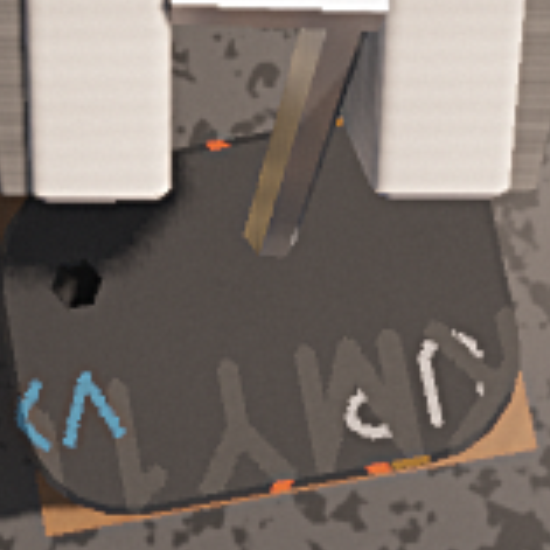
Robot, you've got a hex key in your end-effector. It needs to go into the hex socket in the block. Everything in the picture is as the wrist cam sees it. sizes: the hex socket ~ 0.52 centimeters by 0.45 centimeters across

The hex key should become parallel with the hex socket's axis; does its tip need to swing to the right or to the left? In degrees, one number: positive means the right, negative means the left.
9.5
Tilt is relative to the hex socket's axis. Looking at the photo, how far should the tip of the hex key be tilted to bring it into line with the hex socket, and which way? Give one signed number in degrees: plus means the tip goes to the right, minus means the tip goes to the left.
9.5°
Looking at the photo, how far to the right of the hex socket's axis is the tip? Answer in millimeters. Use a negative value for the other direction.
19.0
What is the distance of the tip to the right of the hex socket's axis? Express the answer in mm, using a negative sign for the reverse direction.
19.0
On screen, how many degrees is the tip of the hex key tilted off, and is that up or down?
23.3°, down
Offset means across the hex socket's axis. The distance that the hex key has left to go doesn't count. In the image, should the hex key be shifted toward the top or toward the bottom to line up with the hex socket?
Toward the bottom
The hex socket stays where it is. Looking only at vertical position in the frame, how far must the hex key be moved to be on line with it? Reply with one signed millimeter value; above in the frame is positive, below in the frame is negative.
-1.8 mm
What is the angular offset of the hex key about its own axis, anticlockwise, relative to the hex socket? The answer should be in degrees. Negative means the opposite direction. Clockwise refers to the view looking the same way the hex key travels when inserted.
-8.8
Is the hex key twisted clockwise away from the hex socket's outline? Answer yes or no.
Yes
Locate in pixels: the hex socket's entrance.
[76, 284]
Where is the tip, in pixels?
[270, 236]
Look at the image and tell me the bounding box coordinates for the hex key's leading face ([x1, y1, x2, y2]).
[244, 216, 296, 258]
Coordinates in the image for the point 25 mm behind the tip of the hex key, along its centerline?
[328, 48]
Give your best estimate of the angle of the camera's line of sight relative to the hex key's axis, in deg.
30.1°
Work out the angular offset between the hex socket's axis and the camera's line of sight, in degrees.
8.8°
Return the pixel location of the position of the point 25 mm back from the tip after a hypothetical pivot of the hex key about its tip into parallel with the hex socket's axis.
[264, 198]
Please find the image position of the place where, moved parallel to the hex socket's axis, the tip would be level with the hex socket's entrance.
[274, 264]
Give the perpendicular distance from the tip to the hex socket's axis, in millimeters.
19.1 mm
